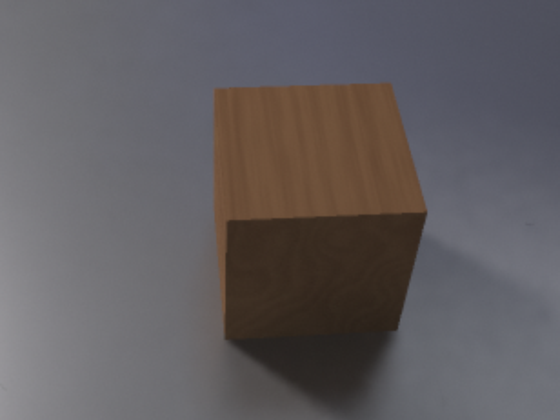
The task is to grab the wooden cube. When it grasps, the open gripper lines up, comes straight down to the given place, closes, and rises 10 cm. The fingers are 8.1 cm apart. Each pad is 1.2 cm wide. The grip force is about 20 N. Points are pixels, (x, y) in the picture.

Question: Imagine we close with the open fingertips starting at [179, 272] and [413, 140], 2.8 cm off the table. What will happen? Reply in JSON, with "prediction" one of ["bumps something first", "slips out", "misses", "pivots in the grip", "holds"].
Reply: {"prediction": "holds"}
